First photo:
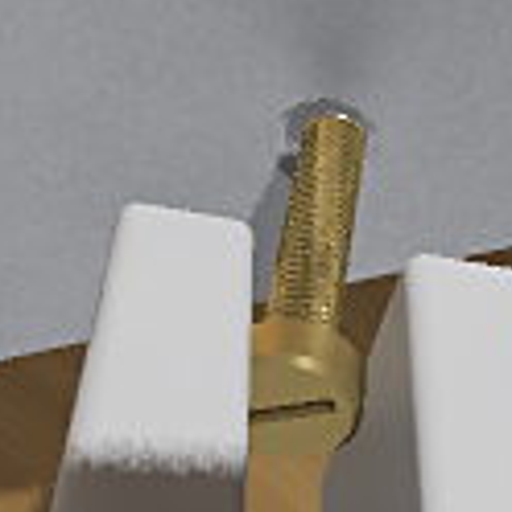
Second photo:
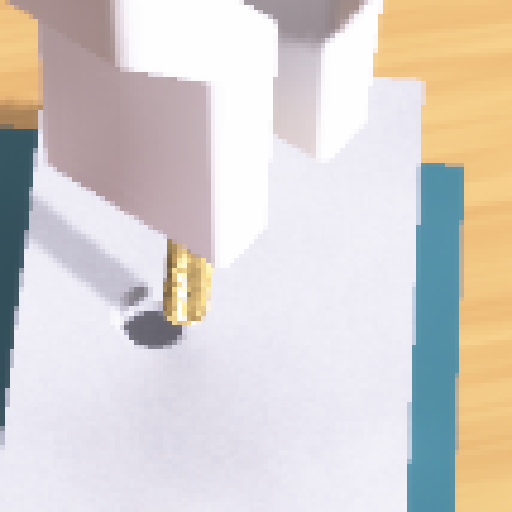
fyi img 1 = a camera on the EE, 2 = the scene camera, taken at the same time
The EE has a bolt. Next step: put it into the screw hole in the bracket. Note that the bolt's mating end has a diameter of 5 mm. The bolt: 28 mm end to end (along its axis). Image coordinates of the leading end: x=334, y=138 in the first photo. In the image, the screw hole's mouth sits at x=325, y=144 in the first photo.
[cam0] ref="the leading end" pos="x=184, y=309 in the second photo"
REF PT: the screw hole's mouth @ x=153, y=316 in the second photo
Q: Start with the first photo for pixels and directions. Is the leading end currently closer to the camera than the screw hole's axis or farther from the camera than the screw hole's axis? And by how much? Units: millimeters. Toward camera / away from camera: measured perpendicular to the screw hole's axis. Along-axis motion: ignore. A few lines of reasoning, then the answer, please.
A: The first photo: leading end at x=334, y=138, screw hole at x=325, y=144
The second photo: leading end at x=184, y=309, screw hole at x=153, y=316
Let g be the gap along the axis, d the offset away from the first photo's camera, and s the offset to the right in the first photo
s ≈ 0.7 mm
In the first photo it looks -0.6 mm out along the axis: 0.61 g + 0.79 d = -0.6
In the second photo it looks 3.2 mm across the axis (right is positive): -0.93 d - 0.38 s = 3.2
Solving: g = 3.8 mm, d = -3.7 mm
Answer: 3.7 mm closer
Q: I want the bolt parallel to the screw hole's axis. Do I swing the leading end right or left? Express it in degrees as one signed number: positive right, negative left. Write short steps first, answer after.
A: Leading end at x=334, y=138
20 mm back along its center line: x=302, y=320
If it were straight, that would be at x=324, y=322
The difference has a component of 22.5 px left
At about 15.19 px/mm, that's 22.5 / 15.19 = 1.5 mm
Its tail end leans asin(1.5 / 20) = 4° that way, so its leading end points right
Answer: -4
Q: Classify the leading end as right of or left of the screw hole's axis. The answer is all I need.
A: Right
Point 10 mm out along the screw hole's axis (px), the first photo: x=320, y=227
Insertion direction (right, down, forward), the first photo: [0.05, -0.68, 0.73]
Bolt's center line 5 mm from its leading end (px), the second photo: x=187, y=276
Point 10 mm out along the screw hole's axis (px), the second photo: x=157, y=254
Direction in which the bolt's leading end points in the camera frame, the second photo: [-0.07, 0.77, 0.64]
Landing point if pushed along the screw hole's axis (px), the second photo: x=182, y=333
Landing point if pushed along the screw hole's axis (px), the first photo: x=336, y=106
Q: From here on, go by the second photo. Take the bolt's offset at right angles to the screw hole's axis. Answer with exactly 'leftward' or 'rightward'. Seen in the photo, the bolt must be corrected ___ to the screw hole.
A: leftward
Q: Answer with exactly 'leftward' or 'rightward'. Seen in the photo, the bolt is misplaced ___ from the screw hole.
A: rightward
